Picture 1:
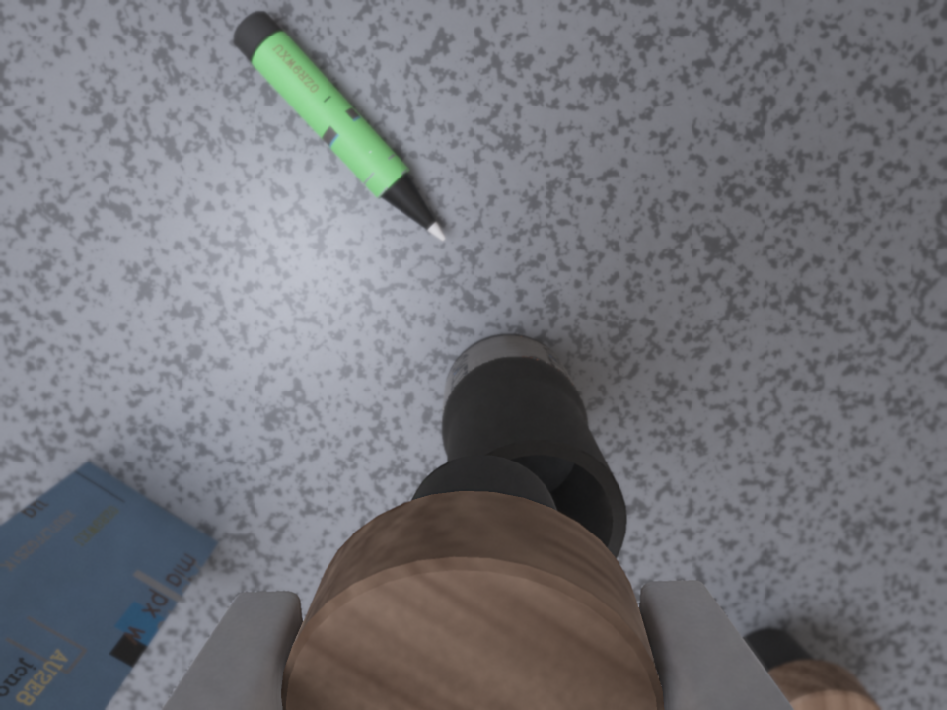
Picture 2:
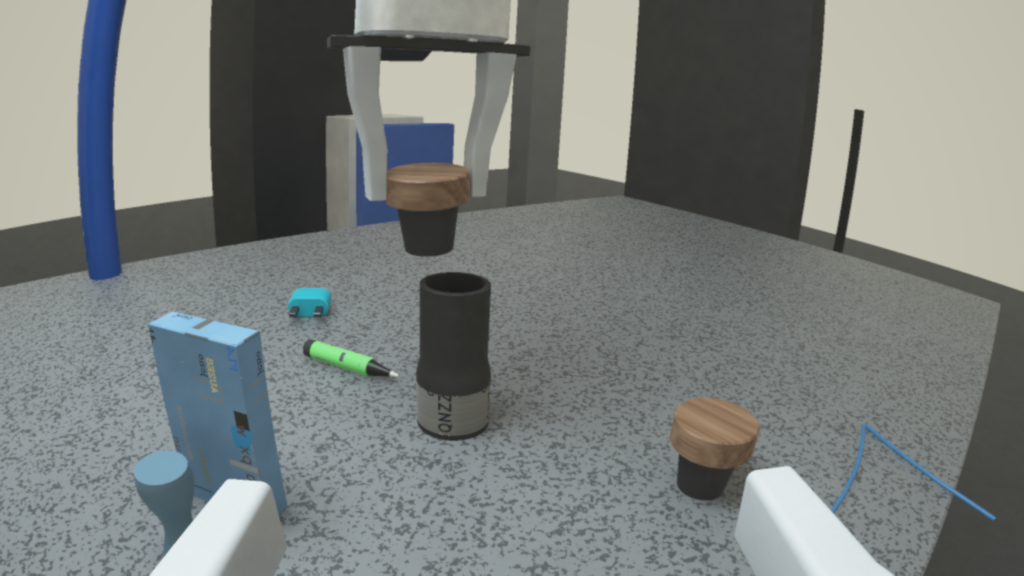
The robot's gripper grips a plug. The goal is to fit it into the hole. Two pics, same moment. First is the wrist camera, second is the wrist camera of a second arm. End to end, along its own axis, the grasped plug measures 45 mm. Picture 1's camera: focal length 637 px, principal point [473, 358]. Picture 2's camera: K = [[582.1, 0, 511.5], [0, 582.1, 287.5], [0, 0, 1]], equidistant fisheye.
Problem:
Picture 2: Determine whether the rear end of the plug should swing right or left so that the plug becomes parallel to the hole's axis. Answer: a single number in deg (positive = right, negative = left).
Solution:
3
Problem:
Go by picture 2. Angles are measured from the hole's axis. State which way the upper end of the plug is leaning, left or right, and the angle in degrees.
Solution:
Left, 3 degrees
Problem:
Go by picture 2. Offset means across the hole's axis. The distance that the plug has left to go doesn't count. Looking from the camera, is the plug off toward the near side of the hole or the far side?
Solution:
Far side
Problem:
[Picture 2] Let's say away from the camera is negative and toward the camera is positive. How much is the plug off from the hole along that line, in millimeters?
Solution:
-7.5 mm
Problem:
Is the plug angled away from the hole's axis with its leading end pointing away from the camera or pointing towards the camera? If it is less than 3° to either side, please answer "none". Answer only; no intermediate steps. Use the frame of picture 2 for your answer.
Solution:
Away
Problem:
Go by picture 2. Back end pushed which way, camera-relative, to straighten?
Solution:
Away from the camera.
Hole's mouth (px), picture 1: [535, 526]
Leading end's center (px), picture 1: [482, 520]
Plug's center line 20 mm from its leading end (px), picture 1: [478, 591]
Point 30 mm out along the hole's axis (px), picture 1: [554, 615]
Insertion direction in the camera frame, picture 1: [-0.02, -0.26, 0.96]
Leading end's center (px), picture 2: [429, 248]
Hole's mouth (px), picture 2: [455, 282]
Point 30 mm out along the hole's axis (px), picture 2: [456, 231]
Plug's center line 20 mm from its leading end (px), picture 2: [428, 214]
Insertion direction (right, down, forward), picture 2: [-0.05, 0.94, 0.33]
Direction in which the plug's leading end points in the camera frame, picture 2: [-0.02, 0.91, 0.40]
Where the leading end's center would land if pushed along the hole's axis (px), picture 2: [428, 278]
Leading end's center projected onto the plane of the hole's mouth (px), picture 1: [480, 478]
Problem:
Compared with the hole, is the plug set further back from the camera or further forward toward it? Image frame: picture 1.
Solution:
Further forward
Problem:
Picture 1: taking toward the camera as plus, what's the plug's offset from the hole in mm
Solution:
+13.3 mm
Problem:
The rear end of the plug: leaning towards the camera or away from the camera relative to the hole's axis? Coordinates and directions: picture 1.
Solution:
Away
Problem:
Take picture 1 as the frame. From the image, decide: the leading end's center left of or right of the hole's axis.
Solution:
Left
